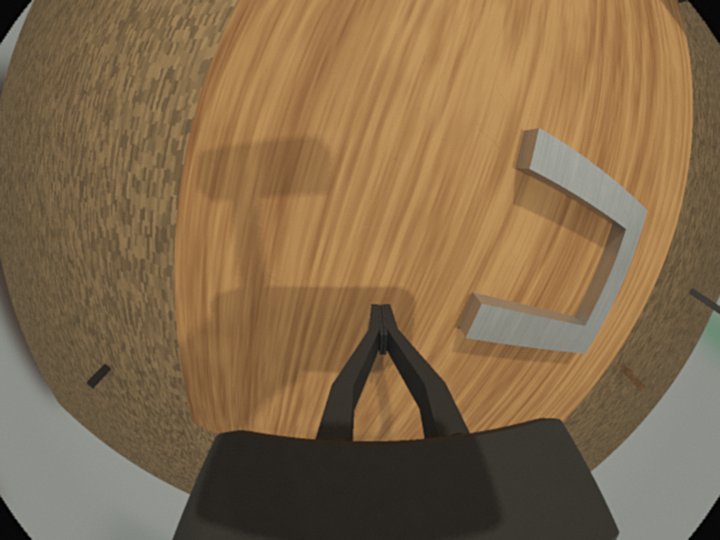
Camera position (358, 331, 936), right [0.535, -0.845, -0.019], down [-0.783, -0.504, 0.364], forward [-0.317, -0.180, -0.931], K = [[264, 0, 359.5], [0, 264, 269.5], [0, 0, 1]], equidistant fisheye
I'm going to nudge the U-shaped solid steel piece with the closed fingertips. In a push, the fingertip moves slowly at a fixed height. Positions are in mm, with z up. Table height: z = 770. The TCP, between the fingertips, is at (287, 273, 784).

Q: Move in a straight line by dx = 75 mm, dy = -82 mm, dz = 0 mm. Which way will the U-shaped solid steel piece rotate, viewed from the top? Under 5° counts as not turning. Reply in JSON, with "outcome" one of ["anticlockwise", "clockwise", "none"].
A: {"outcome": "none"}
